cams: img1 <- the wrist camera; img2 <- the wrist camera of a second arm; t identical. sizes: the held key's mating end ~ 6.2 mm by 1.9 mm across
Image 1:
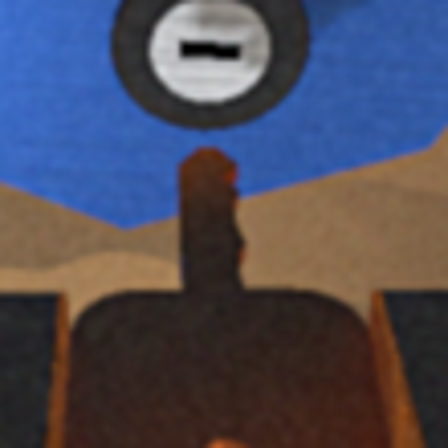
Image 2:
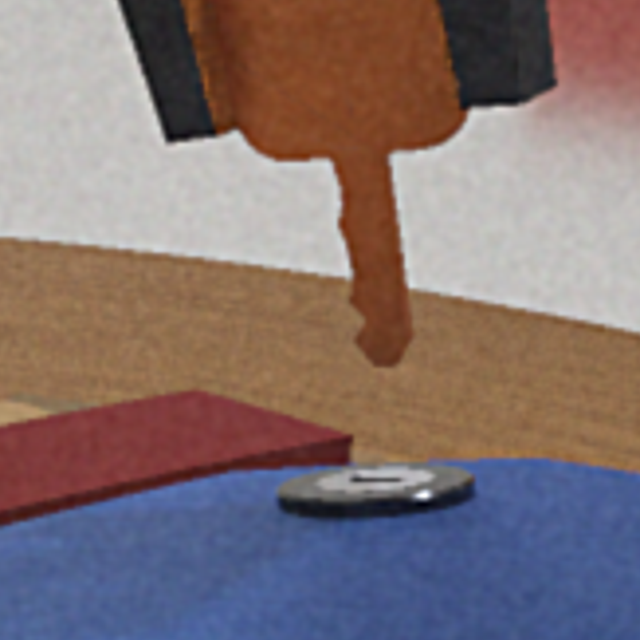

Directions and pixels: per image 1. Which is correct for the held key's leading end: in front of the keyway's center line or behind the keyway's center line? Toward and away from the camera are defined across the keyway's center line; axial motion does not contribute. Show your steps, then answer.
Image 1: leading end at (207, 155), keyway at (210, 50)
Image 2: leading end at (386, 366), keyway at (374, 479)
Let g be the gap along the axis, d the offset away from image 1's camera, and s the offset to the right in image 1
s ≈ -0.8 mm
In image 1 it looks 10.1 mm out along the axis: 0.53 g + 0.85 d = 10.1
In image 2 it looks 11.9 mm out along the axis: 0.98 g + 0.17 d + 0.06 s = 11.9
Solving: g = 11.4 mm, d = 4.8 mm
Answer: behind

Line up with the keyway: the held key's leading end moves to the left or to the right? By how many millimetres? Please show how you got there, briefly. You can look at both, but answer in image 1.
Leading end at (207, 155), keyway at (210, 50)
Gap along the axis ≈ 11.4 mm
Pushed straight in, it lands at (204, 90)
Its miss has a component of 7.5 px to the left
Scale that way ≈ 9.59 px/mm
Offset = 7.5 / 9.59 = 0.8 mm
Answer: 0.8 mm right

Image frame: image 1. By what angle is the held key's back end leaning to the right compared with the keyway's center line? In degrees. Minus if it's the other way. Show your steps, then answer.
Leading end at (207, 155)
30 mm back along its center line: (219, 360)
If it were straight, that would be at (216, 369)
The difference has a component of 3.5 px to the right
At about 11.9 px/mm, that's 3.5 / 11.9 = 0.3 mm
Its back end leans asin(0.3 / 30) = 1° that way, so its leading end points to the left
Answer: 1

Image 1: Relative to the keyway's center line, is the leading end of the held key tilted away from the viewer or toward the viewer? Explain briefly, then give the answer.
If it were straight, the held key would be seen about 36° from end-on
It's seen about 34° from end-on
Its back end leans 36 - 34 = 2° toward the viewer, so its leading end points away from the viewer
Answer: away

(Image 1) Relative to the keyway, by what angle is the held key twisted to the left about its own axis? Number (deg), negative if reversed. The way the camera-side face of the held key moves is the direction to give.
4

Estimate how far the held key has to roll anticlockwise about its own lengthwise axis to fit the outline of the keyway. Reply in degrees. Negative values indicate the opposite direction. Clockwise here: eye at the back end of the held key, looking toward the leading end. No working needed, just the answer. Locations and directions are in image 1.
-4
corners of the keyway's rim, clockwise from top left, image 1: (180, 39), (242, 42), (239, 61), (178, 57)
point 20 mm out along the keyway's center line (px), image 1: (216, 168)
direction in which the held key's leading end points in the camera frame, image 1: [0.01, -0.71, 0.70]
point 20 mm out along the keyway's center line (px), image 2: (354, 289)
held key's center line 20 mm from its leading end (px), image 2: (361, 178)
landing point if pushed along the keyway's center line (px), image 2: (396, 471)
